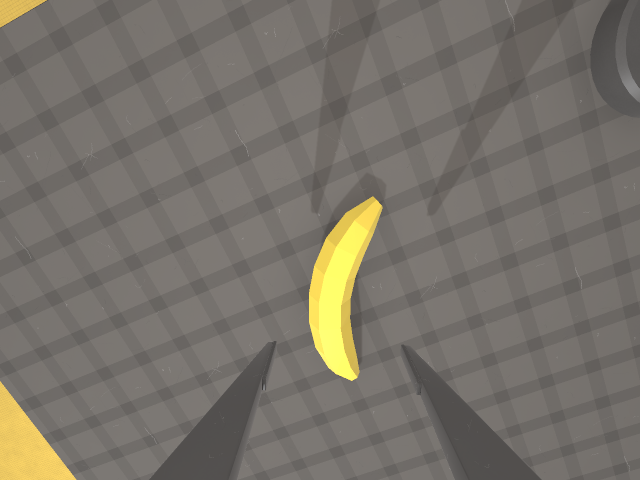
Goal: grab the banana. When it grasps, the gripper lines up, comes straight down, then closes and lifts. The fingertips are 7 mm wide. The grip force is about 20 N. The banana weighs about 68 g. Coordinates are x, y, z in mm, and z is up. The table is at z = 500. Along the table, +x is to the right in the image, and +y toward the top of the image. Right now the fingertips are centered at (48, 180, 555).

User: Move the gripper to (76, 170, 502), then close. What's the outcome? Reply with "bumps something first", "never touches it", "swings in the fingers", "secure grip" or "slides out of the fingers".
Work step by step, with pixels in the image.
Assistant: Open fingertips: (323, 319) and (418, 322)
Their height above the table: 2 mm
Way in: a finger hits the banana at (320, 332).
Answer: bumps something first

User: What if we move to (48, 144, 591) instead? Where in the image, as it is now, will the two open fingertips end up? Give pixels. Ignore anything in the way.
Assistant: (267, 447) and (413, 452)

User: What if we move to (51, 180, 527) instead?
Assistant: (286, 323) and (394, 326)
